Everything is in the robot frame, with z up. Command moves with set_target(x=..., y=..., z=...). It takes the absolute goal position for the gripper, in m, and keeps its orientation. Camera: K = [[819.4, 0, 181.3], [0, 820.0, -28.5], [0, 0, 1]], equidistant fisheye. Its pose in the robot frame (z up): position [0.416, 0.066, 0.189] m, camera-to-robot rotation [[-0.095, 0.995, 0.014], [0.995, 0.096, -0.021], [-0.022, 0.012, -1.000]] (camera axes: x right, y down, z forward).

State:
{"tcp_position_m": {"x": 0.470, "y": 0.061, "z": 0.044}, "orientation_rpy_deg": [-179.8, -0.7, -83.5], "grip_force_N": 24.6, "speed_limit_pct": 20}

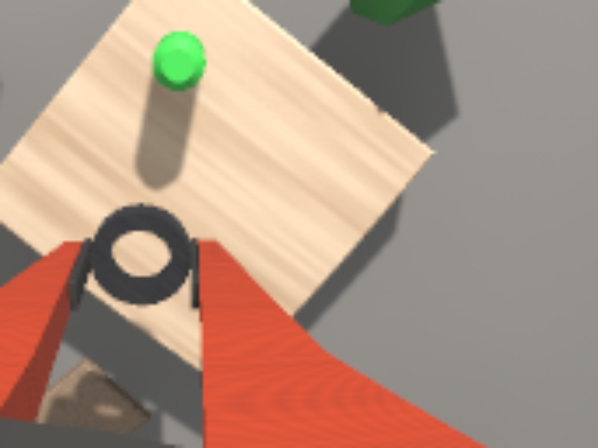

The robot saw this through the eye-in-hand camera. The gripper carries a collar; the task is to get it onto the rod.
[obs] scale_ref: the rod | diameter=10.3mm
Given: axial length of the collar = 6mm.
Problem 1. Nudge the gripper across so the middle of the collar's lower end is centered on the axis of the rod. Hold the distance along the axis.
set_target(x=0.435, y=0.064, z=0.044)

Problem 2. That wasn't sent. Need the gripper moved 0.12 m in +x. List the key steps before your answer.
Now at {"x": 0.470, "y": 0.061, "z": 0.044}
Move by {"x": 0.120, "y": 0.000, "z": 0.000}
x: 0.470 + 0.120 = 0.590
y: 0.061 + 0.000 = 0.061
z: 0.044 + 0.000 = 0.044
Final answer: set_target(x=0.590, y=0.061, z=0.044)
